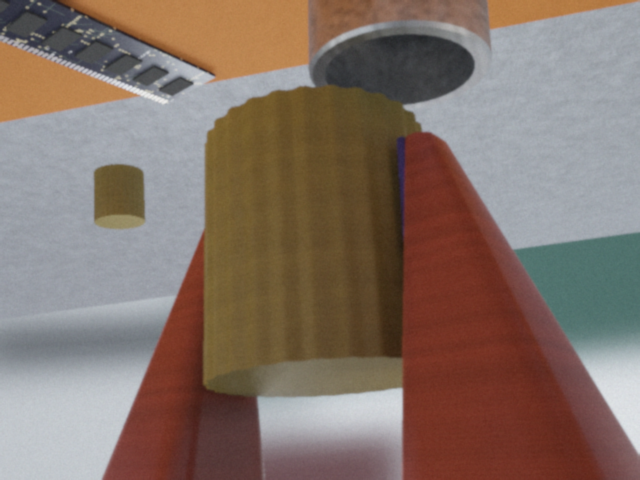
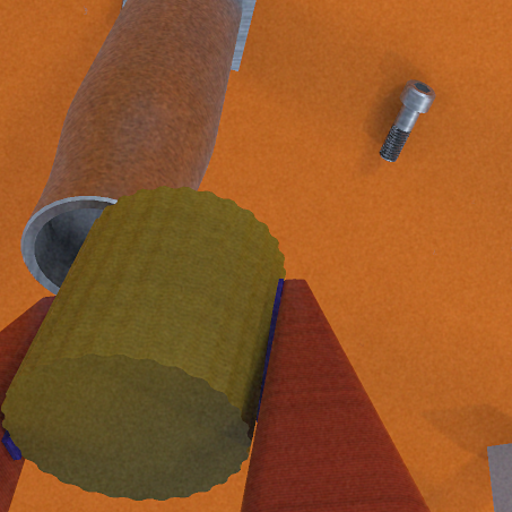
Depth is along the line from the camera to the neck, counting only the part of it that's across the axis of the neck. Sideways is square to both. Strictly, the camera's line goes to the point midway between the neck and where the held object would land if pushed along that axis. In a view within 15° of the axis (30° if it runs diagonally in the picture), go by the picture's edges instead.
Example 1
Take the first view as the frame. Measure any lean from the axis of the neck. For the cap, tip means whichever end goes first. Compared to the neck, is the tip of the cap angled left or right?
Left.
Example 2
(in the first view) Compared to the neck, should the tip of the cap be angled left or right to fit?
Right.
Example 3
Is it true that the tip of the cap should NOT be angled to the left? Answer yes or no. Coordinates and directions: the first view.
yes
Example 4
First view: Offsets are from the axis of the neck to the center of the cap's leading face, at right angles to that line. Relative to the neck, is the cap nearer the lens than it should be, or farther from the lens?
Farther
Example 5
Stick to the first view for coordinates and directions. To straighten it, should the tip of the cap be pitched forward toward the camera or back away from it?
The tip should be pitched forward toward the camera.
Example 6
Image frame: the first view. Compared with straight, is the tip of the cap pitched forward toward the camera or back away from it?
The tip is pitched back away from the camera.
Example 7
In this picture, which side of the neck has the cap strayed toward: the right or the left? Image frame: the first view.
It has strayed toward the left.
